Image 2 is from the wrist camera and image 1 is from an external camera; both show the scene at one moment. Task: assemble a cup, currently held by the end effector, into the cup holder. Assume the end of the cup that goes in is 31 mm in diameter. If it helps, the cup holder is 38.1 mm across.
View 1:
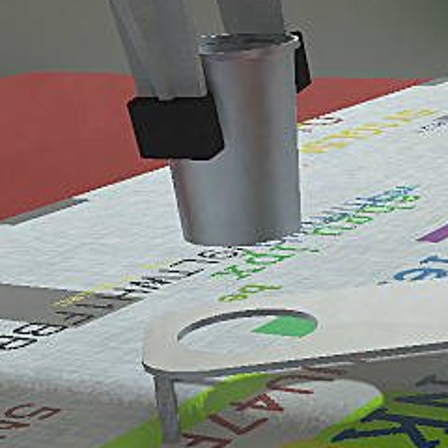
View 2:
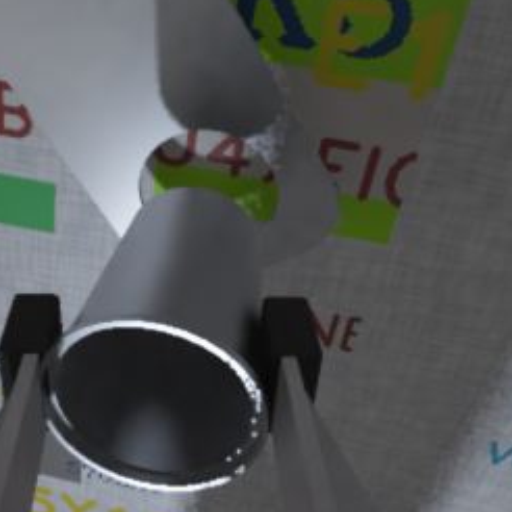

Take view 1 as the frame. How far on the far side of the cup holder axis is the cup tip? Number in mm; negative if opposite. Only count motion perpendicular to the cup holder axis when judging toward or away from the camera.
-2.2
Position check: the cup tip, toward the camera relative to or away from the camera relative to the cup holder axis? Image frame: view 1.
toward
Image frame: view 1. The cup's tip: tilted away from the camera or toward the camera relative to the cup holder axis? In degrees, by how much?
0°
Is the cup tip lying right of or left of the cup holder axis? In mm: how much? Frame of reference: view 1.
right, 1.8 mm
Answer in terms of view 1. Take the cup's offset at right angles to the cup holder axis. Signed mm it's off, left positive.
-1.8 mm
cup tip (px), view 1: (243, 231)
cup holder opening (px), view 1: (248, 329)
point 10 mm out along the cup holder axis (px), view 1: (243, 294)
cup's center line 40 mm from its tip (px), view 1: (225, 80)
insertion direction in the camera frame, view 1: [0.05, 0.95, 0.32]
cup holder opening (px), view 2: (207, 194)
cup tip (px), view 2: (194, 245)
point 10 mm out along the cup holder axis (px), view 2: (201, 213)
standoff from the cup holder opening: 27.9 mm
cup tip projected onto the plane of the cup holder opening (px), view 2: (210, 186)
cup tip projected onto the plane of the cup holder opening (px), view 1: (254, 331)
